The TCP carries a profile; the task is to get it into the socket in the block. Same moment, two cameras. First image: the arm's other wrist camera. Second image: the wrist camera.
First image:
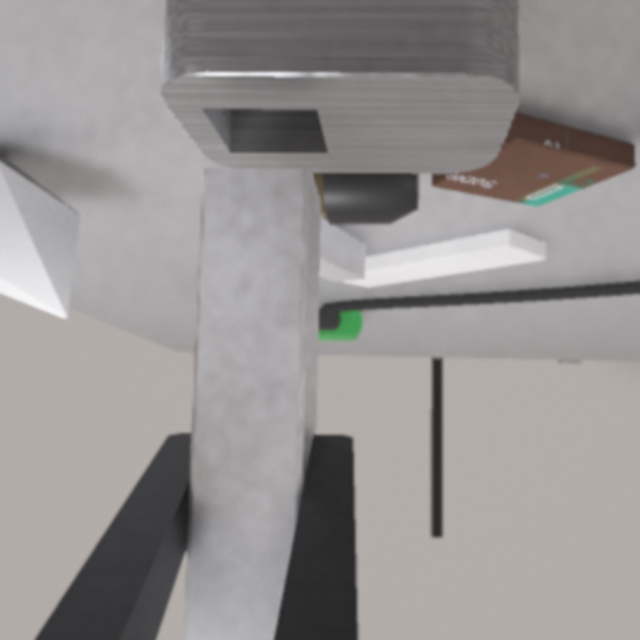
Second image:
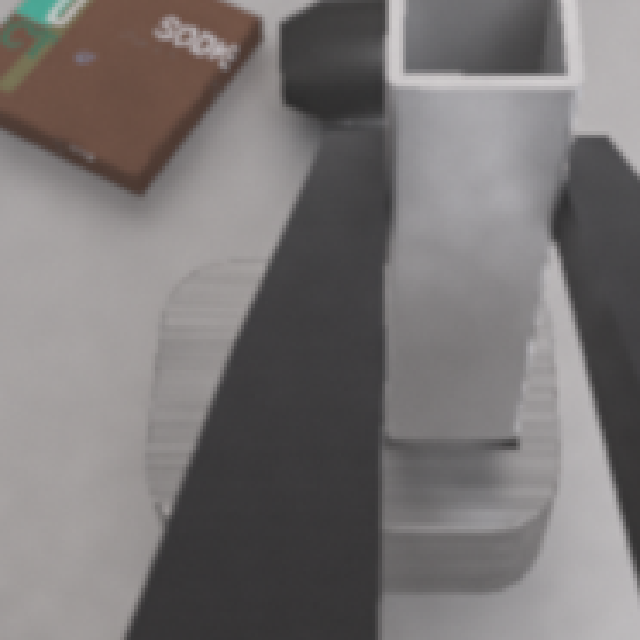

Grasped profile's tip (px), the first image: [265, 186]
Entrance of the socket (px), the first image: [270, 132]
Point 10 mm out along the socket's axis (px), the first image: [268, 195]
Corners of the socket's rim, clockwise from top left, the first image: [202, 108], [317, 109], [328, 153], [230, 152]
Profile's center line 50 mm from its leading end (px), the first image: [254, 536]
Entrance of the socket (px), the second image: [449, 385]
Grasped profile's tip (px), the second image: [451, 378]
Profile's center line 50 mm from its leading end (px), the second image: [473, 124]
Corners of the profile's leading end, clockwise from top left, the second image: [387, 320], [512, 320], [518, 439], [385, 439]
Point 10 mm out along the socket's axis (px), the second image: [453, 348]
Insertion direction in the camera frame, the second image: [-0.03, 0.60, 0.80]
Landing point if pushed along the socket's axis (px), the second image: [447, 414]
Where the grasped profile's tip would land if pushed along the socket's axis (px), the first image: [267, 122]
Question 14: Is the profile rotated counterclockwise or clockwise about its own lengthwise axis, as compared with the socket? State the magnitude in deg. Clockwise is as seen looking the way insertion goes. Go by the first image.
0°
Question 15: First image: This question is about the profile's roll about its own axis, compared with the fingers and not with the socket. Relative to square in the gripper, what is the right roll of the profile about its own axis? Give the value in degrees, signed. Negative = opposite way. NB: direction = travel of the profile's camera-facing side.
0
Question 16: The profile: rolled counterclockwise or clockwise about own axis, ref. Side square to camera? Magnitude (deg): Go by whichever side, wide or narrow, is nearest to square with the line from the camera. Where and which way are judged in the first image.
Counterclockwise, 11°
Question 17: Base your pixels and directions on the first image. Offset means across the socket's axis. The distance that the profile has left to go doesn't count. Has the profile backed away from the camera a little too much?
No
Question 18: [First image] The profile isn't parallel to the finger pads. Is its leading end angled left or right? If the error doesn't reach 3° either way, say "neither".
neither
